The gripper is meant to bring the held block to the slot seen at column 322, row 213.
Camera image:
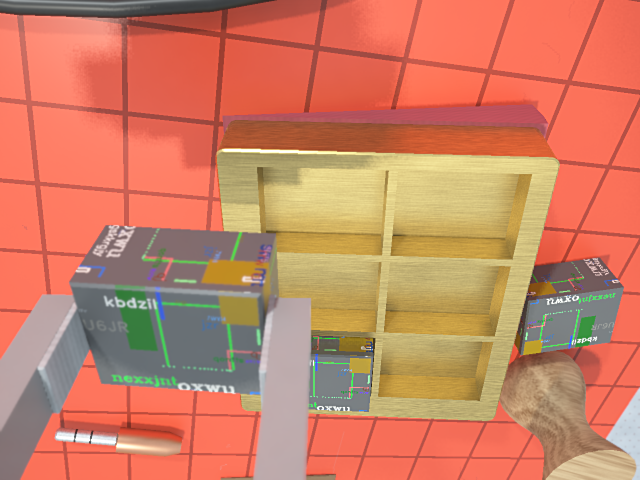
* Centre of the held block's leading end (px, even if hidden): (198, 279)
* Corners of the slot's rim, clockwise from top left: (256, 166), (388, 170), (382, 255), (261, 251)
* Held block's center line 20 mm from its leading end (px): (177, 333)
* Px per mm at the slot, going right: 2.8
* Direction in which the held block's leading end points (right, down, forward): [0.08, -0.59, 0.80]
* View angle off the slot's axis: 32.1 deg
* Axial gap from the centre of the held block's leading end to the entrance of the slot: 59.3 mm
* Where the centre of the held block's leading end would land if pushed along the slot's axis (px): (235, 172)
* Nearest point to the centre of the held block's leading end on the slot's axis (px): (312, 326)

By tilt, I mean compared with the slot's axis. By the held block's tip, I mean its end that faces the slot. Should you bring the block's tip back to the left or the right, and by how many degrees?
The left, 1.7°

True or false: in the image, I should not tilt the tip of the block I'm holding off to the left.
False

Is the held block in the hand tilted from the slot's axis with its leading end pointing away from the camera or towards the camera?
Towards

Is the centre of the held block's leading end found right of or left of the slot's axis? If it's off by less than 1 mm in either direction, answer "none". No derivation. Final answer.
Left

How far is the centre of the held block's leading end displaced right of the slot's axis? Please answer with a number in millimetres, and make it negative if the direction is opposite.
-32.7

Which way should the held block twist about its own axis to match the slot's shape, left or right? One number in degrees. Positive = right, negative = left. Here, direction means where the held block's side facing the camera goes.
0.0

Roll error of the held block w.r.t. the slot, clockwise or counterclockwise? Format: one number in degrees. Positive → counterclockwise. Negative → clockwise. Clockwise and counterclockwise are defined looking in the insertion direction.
0.0

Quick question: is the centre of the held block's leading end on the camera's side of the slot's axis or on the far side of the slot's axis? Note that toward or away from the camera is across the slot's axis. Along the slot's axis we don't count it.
Camera's side

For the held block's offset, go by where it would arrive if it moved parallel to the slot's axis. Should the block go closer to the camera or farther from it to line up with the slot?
Farther
